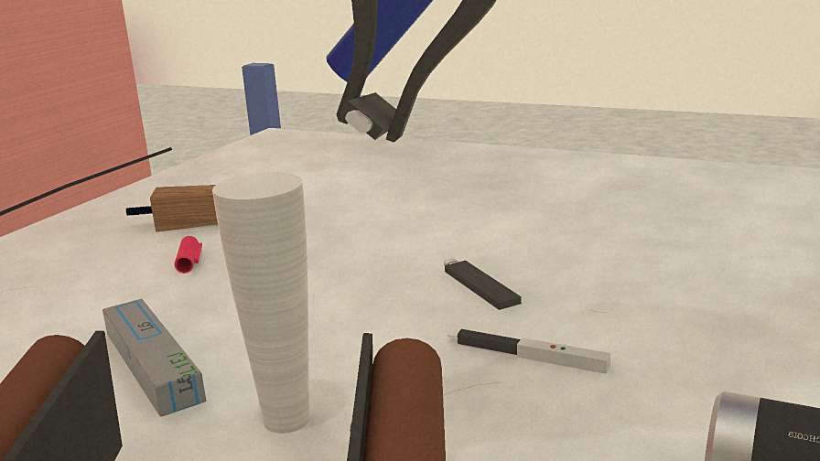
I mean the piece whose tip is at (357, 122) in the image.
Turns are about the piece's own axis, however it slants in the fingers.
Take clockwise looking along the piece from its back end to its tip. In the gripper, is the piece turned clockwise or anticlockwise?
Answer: Anticlockwise
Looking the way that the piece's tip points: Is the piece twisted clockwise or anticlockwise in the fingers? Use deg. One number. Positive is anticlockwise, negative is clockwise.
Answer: 18
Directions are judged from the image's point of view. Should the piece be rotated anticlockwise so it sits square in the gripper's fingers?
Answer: Yes
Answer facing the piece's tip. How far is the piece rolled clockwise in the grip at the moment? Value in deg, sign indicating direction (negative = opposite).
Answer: 18
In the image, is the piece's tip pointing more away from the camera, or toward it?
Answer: Toward
